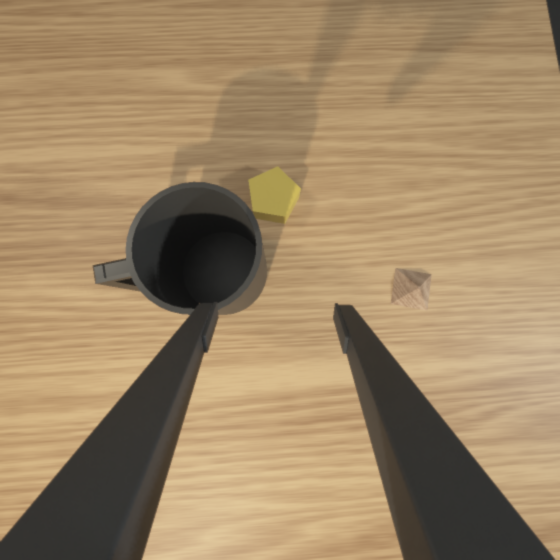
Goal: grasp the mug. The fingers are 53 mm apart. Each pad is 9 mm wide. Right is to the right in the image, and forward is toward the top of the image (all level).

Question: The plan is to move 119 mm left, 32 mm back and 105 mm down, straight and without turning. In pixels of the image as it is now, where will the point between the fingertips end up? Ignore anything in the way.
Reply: (127, 352)

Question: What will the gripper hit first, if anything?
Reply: Nothing
